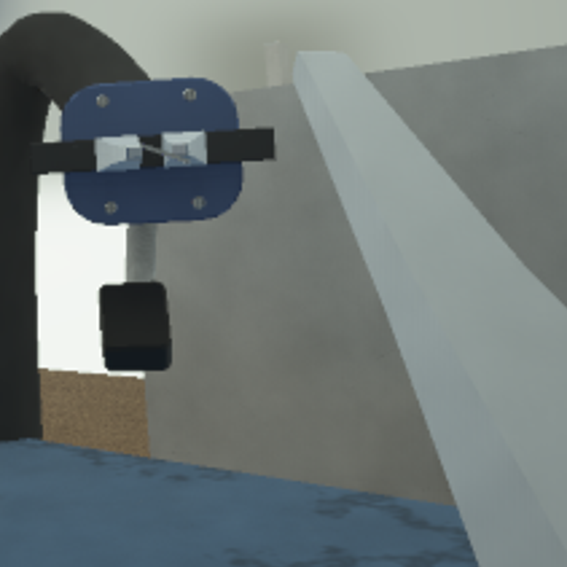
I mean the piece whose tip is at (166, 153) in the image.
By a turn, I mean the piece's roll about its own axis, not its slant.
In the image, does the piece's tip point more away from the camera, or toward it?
Toward
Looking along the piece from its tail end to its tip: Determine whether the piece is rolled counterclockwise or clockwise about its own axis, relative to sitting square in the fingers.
Counterclockwise
